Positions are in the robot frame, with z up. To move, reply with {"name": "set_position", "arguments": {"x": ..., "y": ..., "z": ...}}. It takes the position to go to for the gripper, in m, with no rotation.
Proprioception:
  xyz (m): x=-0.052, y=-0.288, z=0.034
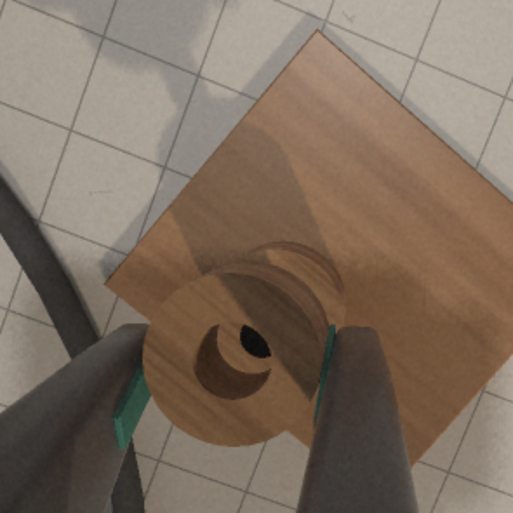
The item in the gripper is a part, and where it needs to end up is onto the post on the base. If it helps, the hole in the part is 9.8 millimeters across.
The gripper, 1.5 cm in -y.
{"name": "set_position", "arguments": {"x": -0.052, "y": -0.303, "z": 0.034}}
